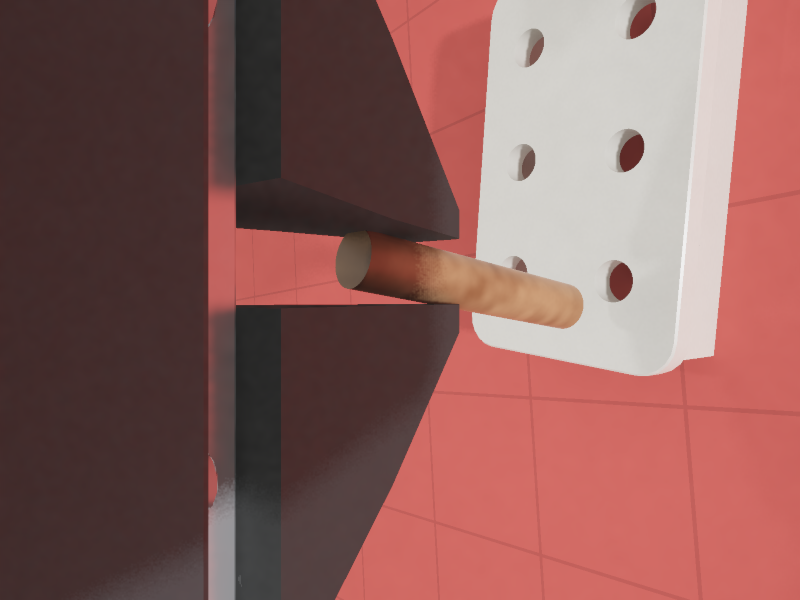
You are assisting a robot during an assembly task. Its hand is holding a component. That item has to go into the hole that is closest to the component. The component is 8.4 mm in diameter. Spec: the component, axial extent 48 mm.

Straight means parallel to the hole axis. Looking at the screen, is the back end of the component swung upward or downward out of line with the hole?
upward
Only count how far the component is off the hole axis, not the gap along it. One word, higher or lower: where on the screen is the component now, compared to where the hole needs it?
lower
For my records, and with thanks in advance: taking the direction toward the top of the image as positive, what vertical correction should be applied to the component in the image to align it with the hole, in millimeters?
+4.9 mm
